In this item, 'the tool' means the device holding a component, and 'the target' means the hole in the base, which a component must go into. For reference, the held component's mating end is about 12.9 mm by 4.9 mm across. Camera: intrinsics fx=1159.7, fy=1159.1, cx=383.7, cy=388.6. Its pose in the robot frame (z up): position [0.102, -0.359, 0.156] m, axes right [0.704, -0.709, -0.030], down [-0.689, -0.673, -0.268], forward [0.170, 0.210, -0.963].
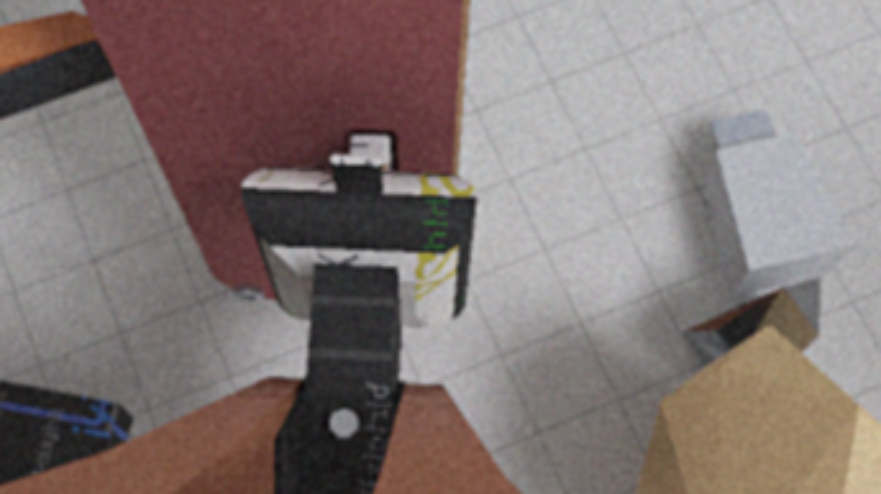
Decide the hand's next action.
It's lined up and straight, so slide it straight in.
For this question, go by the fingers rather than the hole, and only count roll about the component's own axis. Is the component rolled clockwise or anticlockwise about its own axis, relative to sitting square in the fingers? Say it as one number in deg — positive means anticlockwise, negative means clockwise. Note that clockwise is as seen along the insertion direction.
0
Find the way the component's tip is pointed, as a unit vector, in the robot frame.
[0.75, 0.66, 0.00]
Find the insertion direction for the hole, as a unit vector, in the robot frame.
[0.75, 0.66, 0.00]
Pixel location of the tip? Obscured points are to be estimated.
(371, 158)
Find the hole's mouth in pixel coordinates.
(372, 157)
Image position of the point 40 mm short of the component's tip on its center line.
(351, 465)
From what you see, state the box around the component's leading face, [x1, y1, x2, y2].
[351, 134, 391, 180]
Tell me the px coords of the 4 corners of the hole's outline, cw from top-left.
(343, 128), (397, 130), (399, 183), (350, 181)
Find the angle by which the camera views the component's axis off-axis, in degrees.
63 deg
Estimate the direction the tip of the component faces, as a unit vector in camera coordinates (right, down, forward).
[0.06, -0.96, 0.27]
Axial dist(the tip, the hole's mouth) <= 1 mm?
yes
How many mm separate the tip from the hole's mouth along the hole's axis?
0.2 mm
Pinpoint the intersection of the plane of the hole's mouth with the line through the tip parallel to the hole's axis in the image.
(371, 157)
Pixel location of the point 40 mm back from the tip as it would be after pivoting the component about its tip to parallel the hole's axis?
(351, 465)
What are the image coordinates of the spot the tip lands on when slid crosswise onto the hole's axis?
(372, 158)
